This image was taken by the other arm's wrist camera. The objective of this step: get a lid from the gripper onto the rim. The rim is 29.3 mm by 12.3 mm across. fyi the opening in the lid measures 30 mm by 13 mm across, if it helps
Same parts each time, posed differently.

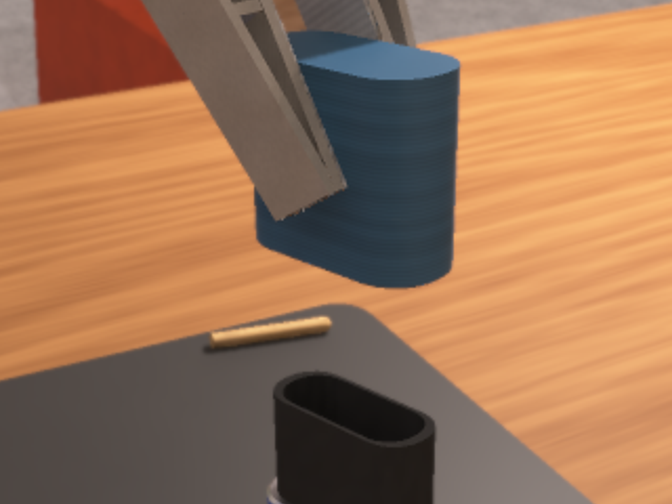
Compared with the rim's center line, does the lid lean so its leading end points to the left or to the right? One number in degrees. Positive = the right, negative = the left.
0
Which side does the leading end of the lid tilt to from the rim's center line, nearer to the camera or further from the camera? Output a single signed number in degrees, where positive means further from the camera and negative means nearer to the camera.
0
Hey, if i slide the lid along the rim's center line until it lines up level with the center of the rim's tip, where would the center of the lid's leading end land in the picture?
(352, 407)
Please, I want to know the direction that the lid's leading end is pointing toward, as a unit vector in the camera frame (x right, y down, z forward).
[0.03, 0.86, 0.51]
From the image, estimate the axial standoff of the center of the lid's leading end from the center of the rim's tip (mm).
25.5

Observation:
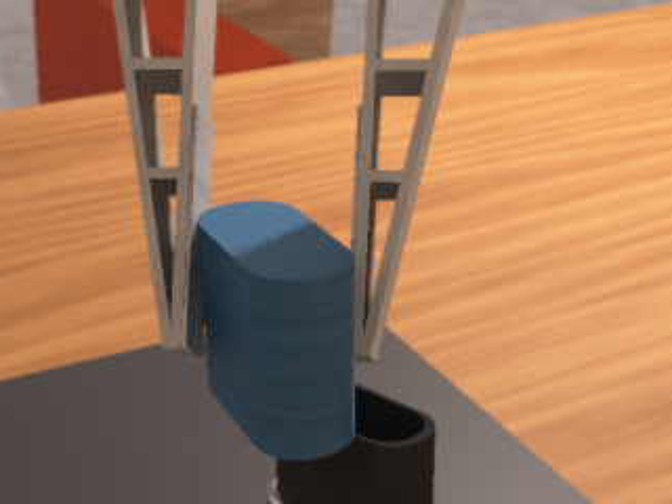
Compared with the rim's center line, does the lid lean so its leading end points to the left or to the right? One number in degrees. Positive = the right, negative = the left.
0
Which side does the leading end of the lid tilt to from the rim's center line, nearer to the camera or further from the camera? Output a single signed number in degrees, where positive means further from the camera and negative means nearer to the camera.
0
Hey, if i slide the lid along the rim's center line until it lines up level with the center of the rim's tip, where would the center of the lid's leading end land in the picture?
(279, 410)
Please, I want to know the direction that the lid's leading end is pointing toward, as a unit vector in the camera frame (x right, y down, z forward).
[0.03, 0.86, 0.51]
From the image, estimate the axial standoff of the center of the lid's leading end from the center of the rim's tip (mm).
0.1

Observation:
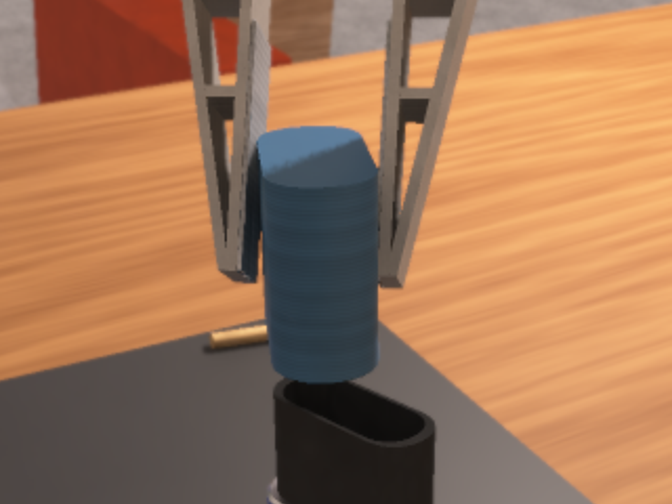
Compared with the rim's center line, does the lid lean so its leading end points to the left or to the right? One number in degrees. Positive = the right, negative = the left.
0
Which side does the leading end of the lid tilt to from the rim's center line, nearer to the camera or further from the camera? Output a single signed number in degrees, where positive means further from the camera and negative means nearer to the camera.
-3
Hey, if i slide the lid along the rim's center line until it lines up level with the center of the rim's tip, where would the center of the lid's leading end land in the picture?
(320, 404)
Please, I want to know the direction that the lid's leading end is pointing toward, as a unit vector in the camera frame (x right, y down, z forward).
[0.04, 0.88, 0.47]
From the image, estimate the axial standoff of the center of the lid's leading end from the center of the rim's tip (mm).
11.2

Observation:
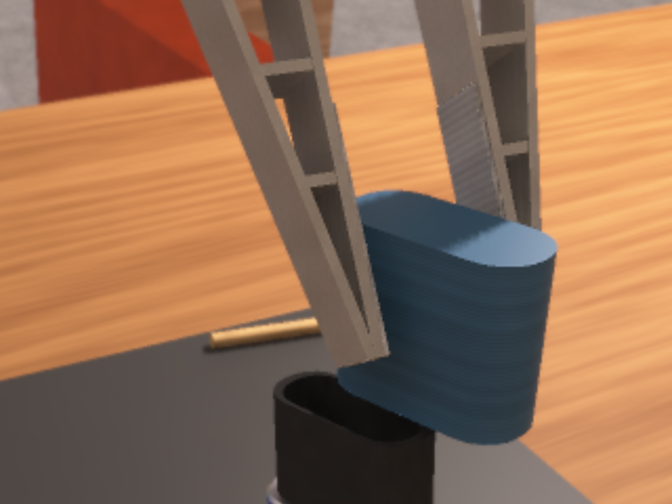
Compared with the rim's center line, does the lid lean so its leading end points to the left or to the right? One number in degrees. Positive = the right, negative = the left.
-3
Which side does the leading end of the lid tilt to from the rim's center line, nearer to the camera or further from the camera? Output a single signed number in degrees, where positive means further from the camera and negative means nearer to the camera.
2
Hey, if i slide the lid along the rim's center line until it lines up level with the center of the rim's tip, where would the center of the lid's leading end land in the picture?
(432, 408)
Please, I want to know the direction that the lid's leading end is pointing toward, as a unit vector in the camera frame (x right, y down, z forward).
[-0.02, 0.84, 0.54]
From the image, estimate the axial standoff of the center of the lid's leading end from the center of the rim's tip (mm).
1.8

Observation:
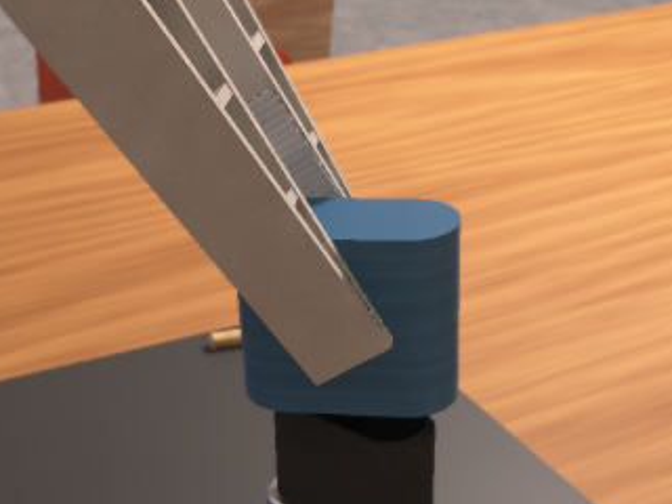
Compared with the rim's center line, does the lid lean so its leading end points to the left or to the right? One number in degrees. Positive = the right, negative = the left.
2
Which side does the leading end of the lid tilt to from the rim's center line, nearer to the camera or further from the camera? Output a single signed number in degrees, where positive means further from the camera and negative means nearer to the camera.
1
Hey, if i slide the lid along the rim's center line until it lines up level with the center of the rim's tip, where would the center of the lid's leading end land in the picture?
(351, 406)
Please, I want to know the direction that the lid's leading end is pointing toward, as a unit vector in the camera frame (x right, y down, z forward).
[0.06, 0.85, 0.53]
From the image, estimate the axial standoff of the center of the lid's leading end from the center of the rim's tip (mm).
2.8

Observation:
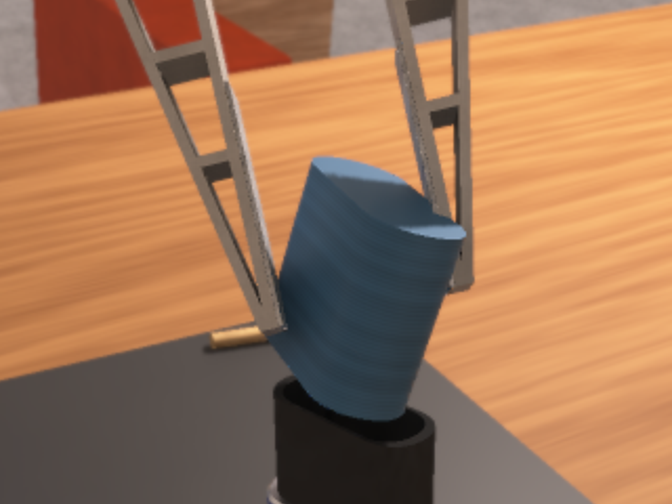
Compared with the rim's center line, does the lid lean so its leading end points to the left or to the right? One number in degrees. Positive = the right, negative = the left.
-17
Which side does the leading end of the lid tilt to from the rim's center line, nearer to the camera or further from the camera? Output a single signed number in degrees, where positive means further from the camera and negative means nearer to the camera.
-5
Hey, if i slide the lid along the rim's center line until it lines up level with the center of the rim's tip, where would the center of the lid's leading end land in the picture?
(331, 405)
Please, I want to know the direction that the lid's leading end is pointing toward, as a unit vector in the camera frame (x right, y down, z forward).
[-0.27, 0.86, 0.43]
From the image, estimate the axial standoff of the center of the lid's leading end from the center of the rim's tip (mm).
6.2

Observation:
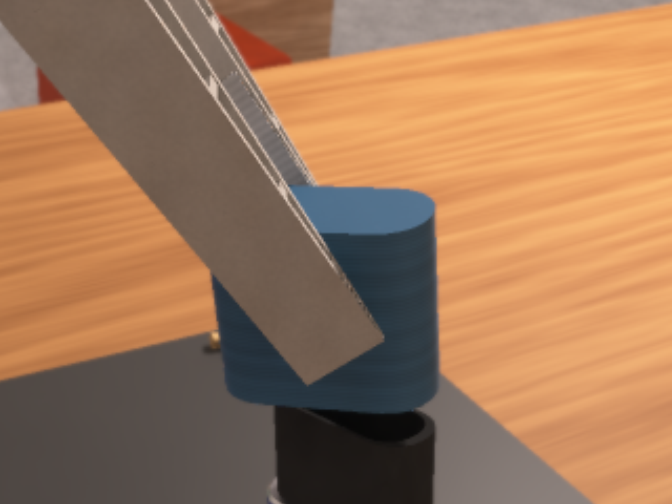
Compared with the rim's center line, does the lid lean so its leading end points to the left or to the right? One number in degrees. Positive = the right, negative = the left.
3
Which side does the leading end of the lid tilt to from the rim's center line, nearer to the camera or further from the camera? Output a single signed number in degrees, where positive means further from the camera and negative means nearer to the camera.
3
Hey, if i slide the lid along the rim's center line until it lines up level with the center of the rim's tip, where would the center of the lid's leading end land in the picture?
(332, 417)
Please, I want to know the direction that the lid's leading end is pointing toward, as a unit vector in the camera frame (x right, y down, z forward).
[0.09, 0.83, 0.55]
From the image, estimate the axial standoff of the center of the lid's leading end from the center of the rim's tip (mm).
5.9

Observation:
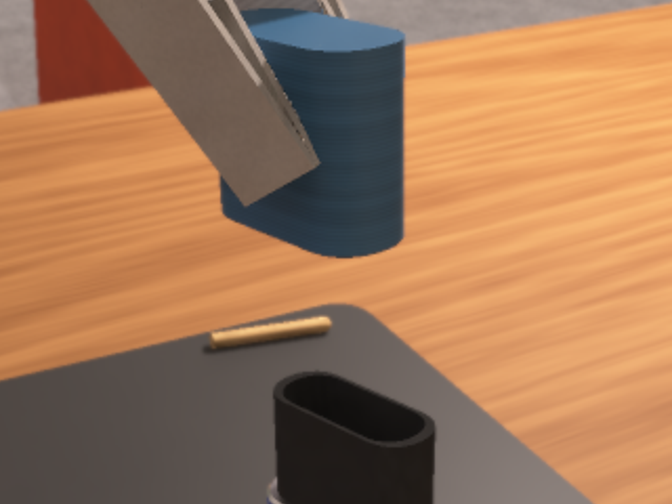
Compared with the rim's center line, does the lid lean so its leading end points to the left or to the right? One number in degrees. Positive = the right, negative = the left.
1
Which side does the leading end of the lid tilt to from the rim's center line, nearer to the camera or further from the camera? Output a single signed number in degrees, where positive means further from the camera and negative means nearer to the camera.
-1
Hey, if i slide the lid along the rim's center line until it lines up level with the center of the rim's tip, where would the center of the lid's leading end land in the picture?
(313, 388)
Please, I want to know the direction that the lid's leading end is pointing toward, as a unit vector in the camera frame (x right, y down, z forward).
[0.04, 0.86, 0.50]
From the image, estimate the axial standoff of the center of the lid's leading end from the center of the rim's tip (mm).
27.5
